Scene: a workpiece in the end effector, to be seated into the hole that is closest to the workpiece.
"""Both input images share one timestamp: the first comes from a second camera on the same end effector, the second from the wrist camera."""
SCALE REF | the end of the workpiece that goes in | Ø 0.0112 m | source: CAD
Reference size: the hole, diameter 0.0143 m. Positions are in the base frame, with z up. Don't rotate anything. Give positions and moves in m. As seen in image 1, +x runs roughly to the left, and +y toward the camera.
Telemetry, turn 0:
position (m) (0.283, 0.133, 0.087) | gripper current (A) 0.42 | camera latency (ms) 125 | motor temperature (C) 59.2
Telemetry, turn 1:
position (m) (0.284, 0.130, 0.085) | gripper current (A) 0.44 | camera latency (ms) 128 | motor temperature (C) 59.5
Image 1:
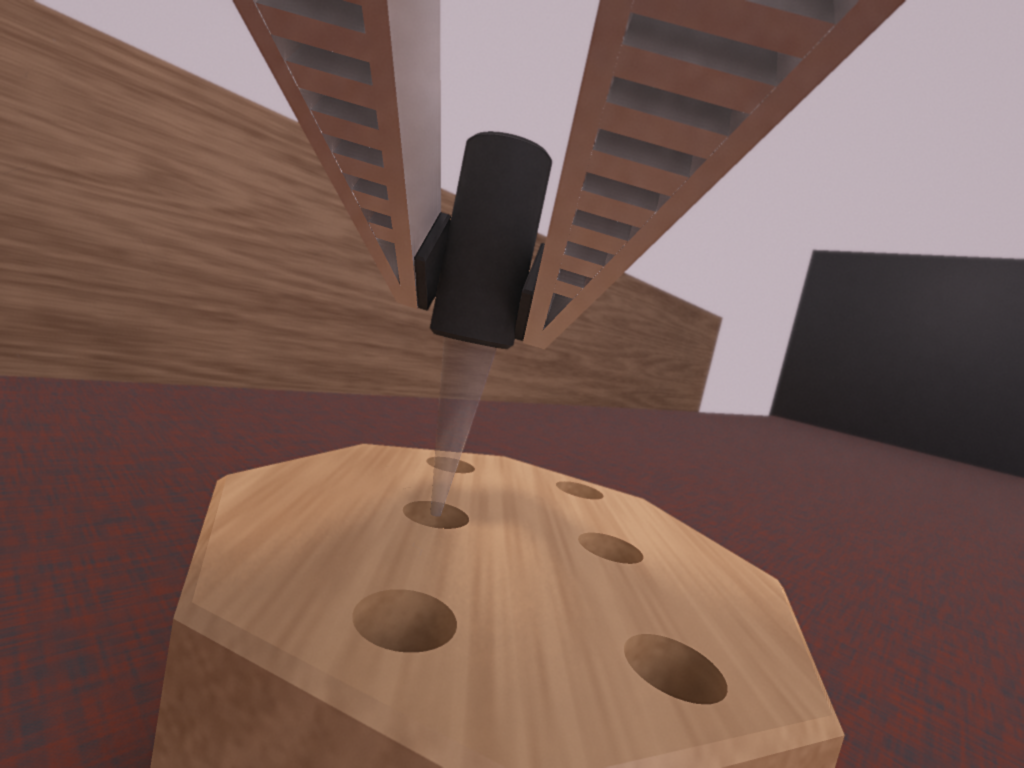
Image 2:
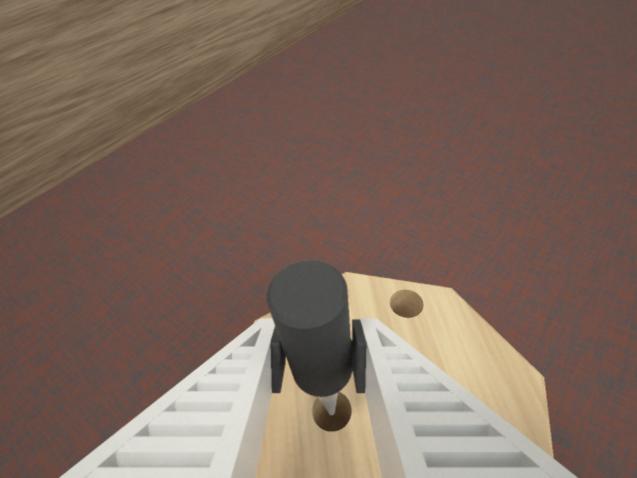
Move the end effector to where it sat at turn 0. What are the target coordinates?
(0.283, 0.133, 0.087)
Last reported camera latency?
128 ms
